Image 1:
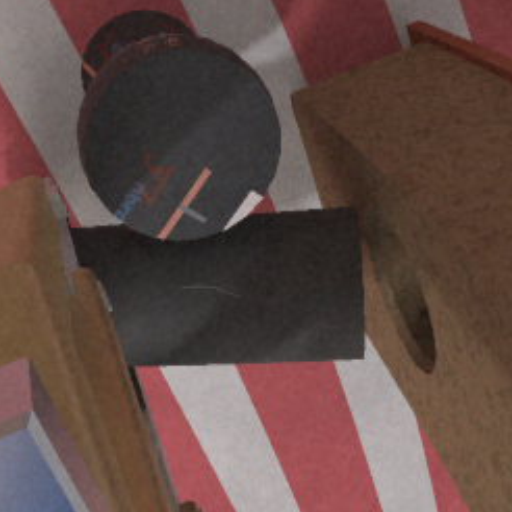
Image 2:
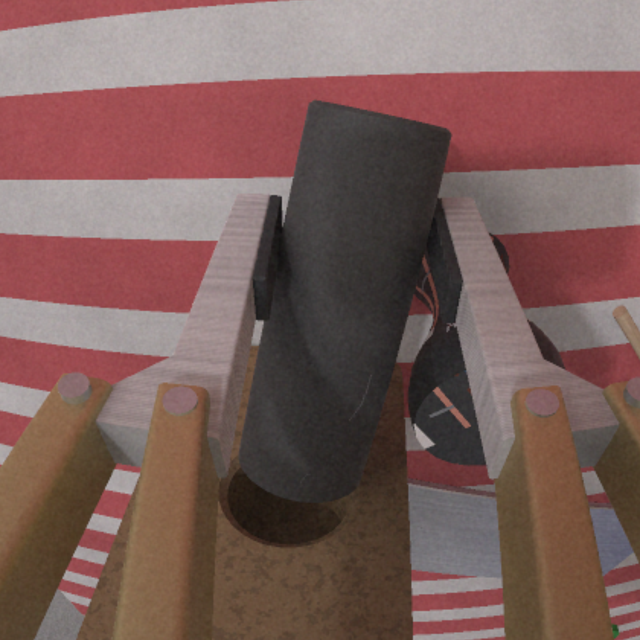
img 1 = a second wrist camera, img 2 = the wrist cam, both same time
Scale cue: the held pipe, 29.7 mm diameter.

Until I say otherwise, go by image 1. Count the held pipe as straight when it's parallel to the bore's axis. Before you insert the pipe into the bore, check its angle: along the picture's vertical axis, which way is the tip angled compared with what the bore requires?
Down
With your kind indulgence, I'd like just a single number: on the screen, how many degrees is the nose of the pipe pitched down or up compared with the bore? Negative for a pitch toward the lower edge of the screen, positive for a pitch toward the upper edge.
-18.1°
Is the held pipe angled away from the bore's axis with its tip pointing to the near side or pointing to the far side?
Near side
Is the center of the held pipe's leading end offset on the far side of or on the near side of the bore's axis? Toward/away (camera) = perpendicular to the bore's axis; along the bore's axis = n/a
Far side
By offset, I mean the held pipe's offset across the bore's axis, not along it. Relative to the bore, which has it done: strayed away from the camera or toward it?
away
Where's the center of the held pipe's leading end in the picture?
(360, 282)
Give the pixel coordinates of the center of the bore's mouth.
(399, 291)
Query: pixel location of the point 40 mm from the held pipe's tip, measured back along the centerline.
(164, 293)
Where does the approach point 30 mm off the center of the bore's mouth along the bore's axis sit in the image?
(258, 347)
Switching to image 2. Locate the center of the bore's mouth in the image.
(288, 489)
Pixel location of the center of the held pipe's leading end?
(300, 463)
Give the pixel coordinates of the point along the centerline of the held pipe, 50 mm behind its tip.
(346, 273)
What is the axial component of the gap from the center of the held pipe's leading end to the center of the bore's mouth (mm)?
6.4 mm
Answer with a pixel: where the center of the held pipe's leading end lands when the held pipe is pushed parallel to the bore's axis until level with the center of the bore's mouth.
(300, 478)
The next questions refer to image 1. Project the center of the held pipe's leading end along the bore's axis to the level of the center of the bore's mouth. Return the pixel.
(389, 271)
